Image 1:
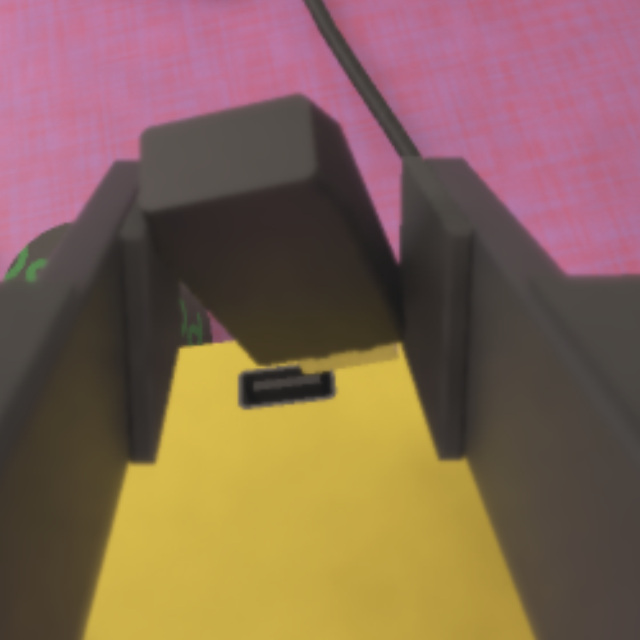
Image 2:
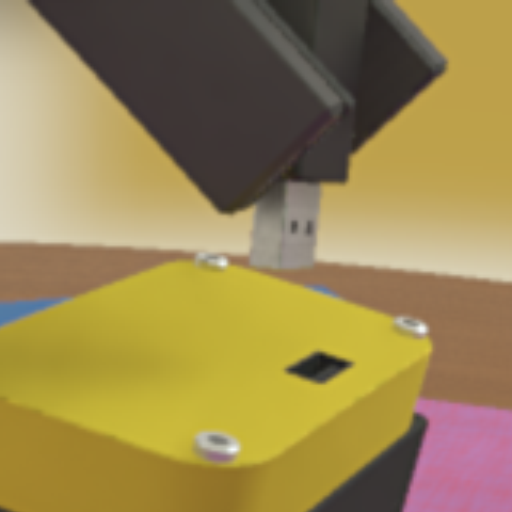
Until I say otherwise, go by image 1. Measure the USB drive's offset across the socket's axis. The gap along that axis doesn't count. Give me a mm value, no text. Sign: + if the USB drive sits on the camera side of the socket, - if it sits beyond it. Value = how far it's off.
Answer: 6.4

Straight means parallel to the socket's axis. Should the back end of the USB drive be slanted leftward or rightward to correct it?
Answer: It should be slanted rightward.

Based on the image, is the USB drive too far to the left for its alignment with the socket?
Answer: No

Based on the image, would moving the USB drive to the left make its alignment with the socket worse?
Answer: No

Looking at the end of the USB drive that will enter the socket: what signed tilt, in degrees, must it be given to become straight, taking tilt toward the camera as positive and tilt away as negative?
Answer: 11°
